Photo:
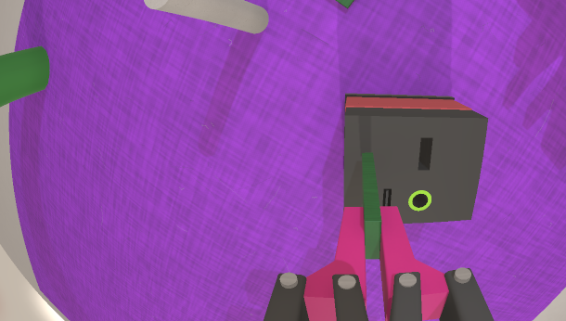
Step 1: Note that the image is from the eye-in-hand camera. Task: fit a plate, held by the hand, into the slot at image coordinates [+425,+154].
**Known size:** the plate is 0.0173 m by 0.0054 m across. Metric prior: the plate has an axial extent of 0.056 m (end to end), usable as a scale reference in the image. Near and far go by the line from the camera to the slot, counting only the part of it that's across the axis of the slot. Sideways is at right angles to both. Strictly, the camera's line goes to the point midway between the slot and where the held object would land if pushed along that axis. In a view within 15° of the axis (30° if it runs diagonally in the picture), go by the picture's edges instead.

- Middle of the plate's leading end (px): (367, 168)
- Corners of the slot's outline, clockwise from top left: (420, 137), (432, 137), (429, 170), (417, 170)
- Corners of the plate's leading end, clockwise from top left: (362, 152), (372, 152), (372, 183), (361, 183)
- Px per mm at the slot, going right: 1.8
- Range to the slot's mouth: 15.5 cm
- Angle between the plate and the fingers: 3 degrees
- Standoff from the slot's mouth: 0.78 cm
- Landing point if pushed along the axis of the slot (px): (366, 162)
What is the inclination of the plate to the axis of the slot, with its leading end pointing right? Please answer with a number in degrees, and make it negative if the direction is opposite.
2
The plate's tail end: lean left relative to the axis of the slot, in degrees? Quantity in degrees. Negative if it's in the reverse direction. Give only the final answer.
2
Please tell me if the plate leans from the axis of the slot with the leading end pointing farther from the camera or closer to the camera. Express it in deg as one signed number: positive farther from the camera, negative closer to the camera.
-3
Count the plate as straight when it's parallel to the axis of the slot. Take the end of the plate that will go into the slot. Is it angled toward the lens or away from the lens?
Toward the lens
